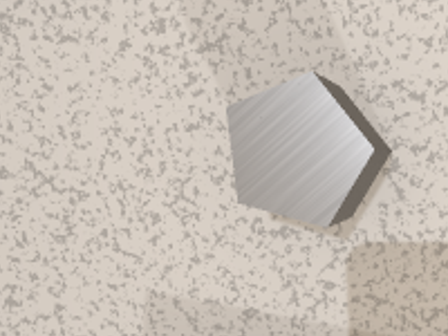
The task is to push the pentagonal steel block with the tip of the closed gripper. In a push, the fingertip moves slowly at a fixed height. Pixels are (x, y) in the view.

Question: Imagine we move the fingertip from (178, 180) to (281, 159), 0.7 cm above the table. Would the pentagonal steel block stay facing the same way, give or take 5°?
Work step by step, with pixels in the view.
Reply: In the view, it goes mostly right.
The center of mass is at (312, 153). Projected to the push's height, it's at (320, 154).
The push's line passes through the center of mass.
Pushing right, through the center of mass, slides it with almost no turn.
Answer: Yes
